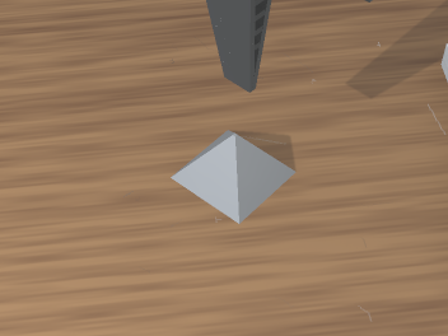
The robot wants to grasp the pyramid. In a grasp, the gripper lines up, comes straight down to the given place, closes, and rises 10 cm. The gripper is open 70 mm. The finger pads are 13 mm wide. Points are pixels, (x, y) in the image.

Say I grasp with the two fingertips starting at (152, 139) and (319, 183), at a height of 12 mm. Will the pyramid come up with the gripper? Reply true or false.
false
